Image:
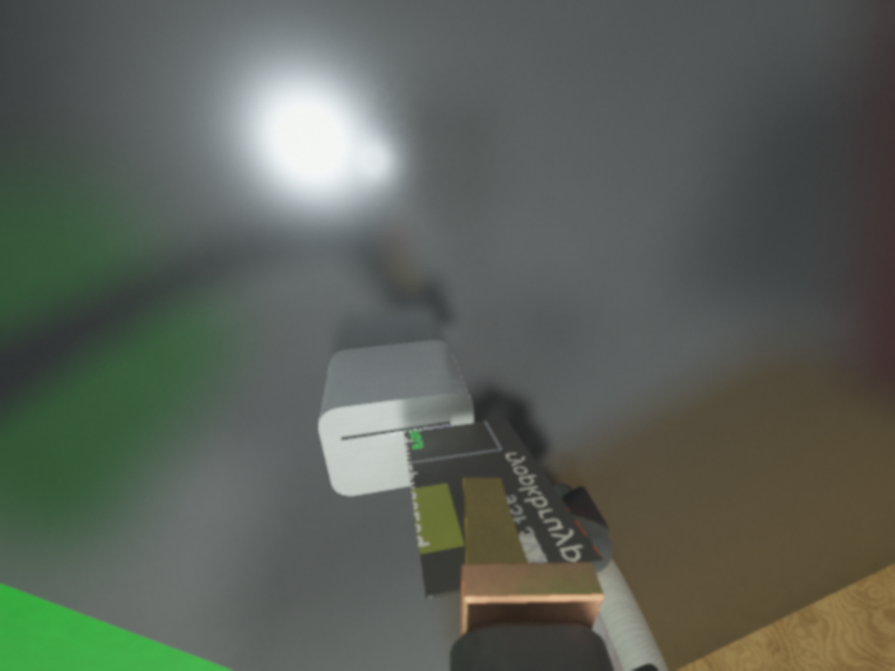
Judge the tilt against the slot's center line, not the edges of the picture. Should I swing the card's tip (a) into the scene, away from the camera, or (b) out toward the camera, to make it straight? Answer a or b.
b
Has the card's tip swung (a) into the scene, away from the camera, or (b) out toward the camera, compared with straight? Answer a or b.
a
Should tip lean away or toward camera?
toward
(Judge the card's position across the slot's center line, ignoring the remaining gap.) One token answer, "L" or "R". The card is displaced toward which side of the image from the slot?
R
